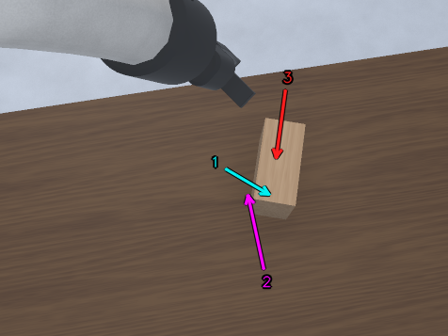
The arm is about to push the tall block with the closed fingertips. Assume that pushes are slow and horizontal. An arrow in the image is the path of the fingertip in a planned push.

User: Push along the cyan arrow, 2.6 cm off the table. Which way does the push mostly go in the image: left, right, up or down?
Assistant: right

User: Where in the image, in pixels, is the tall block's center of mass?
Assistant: (276, 170)

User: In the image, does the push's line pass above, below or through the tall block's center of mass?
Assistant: Below it

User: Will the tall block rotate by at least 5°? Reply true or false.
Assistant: true
